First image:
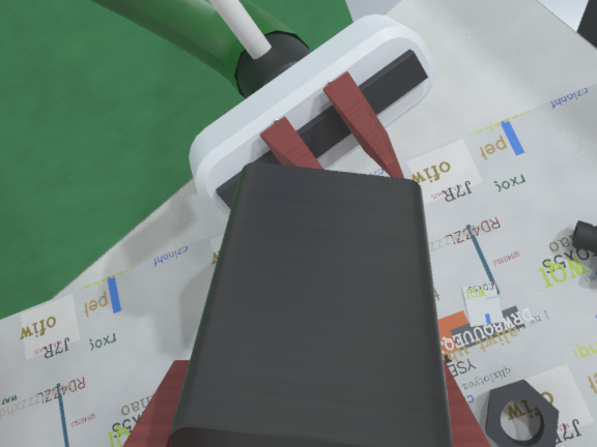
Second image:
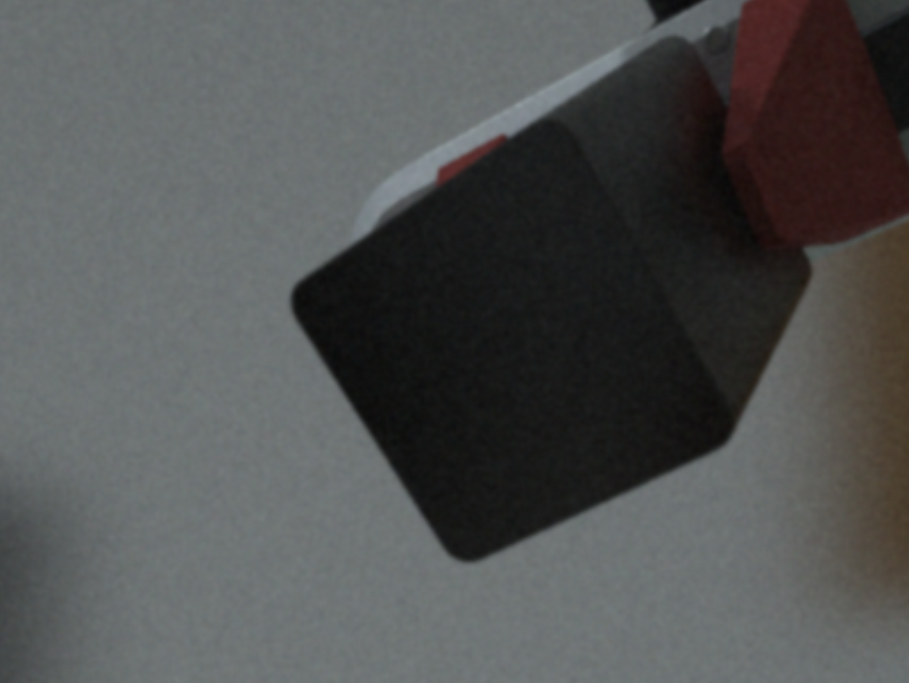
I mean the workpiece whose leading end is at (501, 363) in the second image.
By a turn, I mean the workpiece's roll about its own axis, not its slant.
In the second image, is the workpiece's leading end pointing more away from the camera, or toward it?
Toward

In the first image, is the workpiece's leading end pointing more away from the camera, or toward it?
Away

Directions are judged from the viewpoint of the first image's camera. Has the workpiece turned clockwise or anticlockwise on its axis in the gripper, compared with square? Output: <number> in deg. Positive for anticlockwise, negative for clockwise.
-6
